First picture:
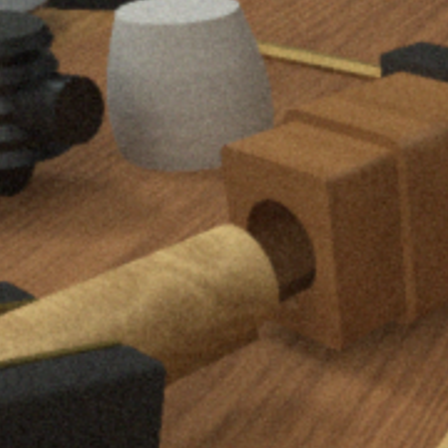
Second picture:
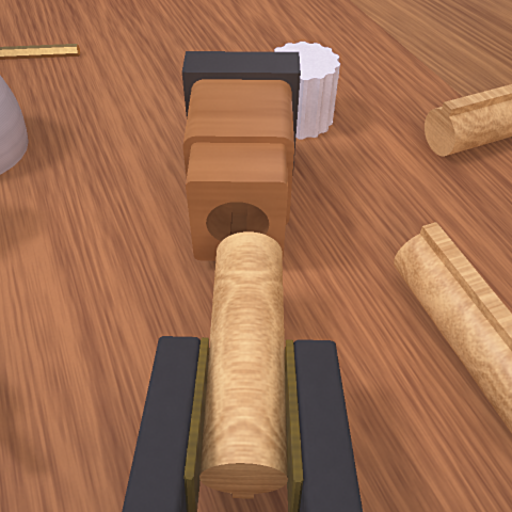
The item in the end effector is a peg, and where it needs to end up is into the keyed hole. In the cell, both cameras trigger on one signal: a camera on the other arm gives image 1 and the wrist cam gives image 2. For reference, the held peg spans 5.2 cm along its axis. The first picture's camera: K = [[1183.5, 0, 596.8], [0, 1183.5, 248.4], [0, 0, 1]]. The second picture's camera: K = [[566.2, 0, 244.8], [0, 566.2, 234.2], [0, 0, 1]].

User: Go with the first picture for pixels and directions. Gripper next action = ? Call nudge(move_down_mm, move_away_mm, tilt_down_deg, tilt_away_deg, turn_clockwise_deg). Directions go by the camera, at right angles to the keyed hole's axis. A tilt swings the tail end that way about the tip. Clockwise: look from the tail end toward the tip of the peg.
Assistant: nudge(-1.3, 2.8, 0, 0, -1)
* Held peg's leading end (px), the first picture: x=242, y=274
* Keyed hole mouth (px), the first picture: x=281, y=247
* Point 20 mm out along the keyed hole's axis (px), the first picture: x=171, y=296
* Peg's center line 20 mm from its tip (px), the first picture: x=122, y=329
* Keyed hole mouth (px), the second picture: x=237, y=224
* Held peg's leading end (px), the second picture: x=249, y=254
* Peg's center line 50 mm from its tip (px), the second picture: x=243, y=468
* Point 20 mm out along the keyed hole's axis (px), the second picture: x=234, y=289
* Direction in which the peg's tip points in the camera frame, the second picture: [0.02, -0.74, 0.67]
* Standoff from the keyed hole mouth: 9.9 mm
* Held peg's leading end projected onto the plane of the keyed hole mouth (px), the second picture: x=250, y=223
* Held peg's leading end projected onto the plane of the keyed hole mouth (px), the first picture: x=294, y=251

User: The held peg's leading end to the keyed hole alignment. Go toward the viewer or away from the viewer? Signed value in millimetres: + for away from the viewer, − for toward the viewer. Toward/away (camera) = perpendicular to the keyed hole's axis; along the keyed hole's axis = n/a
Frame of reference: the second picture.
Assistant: 0.4

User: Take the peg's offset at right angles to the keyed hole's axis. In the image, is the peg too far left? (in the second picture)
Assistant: No
